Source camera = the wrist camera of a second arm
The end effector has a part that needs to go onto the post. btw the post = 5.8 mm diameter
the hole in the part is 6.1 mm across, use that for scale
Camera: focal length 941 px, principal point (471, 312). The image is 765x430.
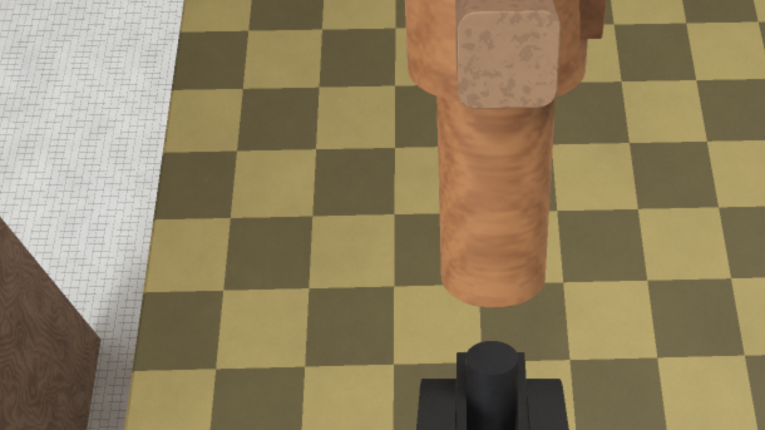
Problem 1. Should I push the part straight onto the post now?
Yes. It's lined up and straight, so push it straight on.
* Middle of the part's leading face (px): (493, 278)
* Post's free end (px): (491, 357)
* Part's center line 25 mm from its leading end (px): (496, 43)
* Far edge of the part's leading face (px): (493, 249)
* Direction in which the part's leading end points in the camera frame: [0.00, 0.80, 0.61]
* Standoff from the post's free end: 10.6 mm
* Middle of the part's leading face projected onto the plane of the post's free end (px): (491, 357)
